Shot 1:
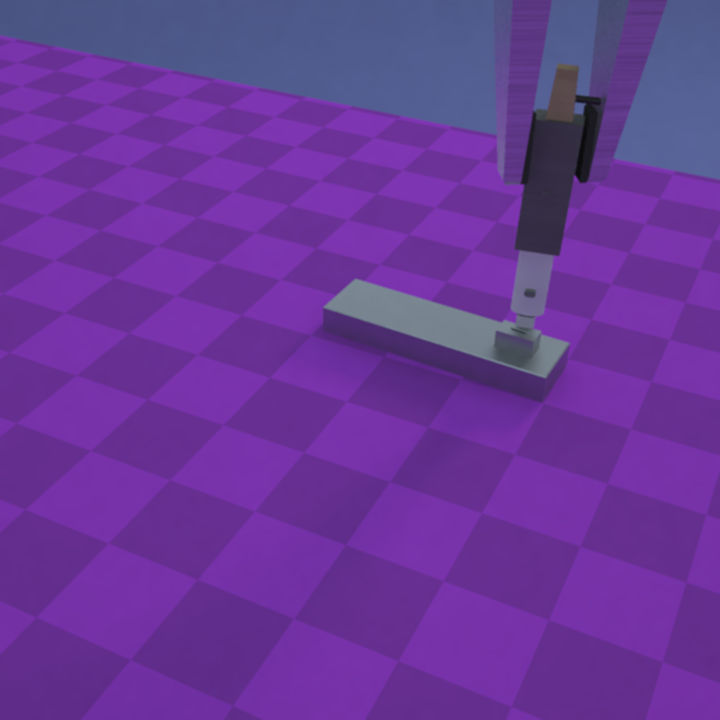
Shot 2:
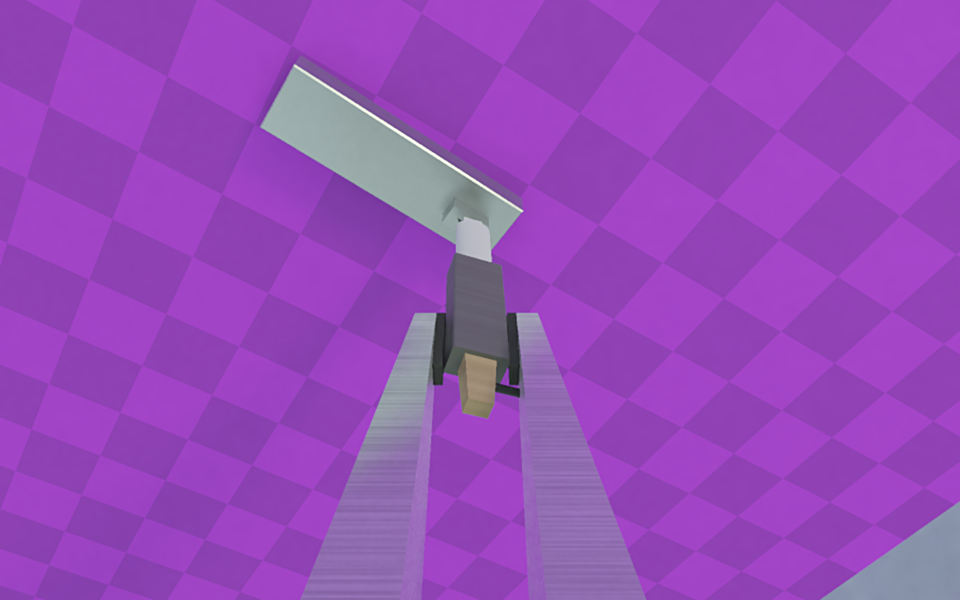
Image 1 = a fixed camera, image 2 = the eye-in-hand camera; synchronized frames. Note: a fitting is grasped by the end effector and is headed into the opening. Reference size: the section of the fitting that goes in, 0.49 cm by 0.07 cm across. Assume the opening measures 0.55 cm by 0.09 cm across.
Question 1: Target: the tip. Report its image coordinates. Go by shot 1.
[524, 326]
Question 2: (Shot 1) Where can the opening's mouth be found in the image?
[518, 330]
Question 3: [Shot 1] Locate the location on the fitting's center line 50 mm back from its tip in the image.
[553, 152]
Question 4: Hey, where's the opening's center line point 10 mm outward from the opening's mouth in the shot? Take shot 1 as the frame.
[522, 298]
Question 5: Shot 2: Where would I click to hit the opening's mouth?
[465, 225]
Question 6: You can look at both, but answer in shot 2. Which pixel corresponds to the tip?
[472, 220]
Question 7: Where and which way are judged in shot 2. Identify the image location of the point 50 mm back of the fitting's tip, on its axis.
[476, 337]
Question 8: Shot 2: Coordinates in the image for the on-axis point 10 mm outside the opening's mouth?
[464, 243]
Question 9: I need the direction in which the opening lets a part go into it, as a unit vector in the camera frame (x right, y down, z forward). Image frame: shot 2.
[0.00, -0.55, 0.84]
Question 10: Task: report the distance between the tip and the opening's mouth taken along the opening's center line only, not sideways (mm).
0.2 mm
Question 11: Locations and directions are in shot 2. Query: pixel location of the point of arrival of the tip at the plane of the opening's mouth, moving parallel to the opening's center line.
[472, 220]
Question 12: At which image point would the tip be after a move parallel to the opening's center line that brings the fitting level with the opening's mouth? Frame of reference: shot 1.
[524, 327]
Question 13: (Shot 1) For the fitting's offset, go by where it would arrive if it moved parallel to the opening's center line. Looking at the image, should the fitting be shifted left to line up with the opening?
Yes
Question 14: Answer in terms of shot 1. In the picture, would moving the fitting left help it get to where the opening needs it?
Yes
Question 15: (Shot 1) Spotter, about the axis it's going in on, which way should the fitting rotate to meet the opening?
Clockwise
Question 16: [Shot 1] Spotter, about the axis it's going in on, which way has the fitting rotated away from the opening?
Counterclockwise
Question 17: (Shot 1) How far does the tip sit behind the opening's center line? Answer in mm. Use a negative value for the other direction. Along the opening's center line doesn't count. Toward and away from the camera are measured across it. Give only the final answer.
1.9
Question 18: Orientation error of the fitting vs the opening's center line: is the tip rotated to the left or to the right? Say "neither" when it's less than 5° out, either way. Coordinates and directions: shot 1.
neither
